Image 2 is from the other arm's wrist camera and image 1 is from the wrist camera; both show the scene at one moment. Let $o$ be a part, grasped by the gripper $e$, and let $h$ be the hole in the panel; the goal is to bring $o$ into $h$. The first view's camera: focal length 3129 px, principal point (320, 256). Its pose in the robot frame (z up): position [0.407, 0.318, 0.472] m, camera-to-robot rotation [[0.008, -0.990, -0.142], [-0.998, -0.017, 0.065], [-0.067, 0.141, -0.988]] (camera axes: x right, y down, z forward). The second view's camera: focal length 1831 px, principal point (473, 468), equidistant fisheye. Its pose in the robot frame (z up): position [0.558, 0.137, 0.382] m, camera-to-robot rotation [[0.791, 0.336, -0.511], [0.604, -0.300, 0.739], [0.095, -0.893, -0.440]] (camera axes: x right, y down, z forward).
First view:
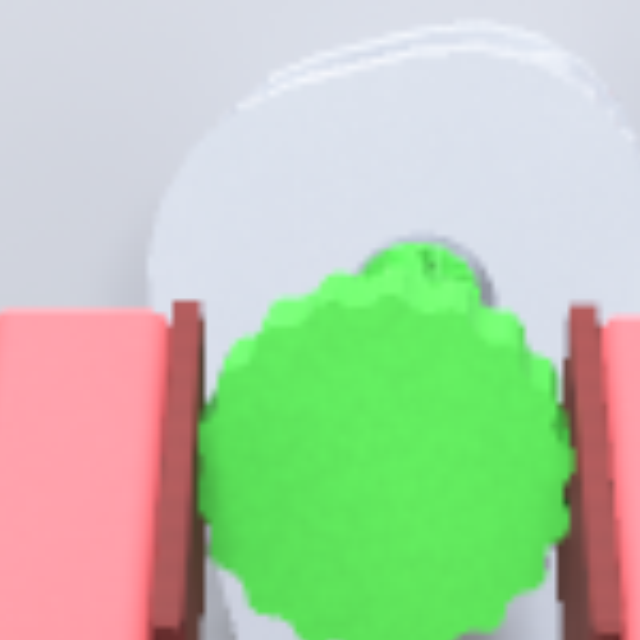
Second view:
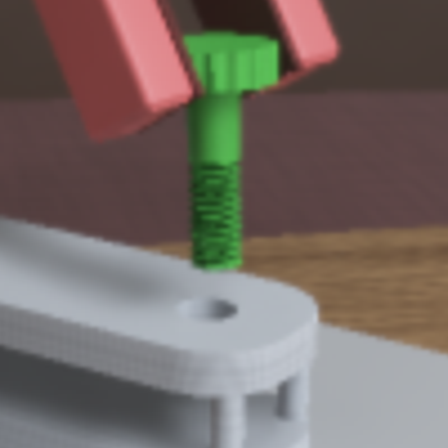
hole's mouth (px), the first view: (422, 307)
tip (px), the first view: (416, 303)
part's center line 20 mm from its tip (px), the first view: (397, 400)
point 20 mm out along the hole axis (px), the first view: (409, 363)
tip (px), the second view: (216, 264)
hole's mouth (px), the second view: (207, 309)
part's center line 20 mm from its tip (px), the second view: (213, 134)
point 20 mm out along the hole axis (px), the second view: (212, 184)
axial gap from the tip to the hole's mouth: 7.7 mm
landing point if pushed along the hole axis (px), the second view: (214, 311)
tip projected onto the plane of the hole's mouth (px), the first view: (421, 284)
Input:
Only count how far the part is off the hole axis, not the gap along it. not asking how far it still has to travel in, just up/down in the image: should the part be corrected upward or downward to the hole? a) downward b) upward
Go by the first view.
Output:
a
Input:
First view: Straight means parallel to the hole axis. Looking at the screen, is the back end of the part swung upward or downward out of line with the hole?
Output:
downward
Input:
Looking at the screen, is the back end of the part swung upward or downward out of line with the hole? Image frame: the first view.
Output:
downward
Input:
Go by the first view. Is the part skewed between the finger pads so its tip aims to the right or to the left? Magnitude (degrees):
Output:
4 deg right
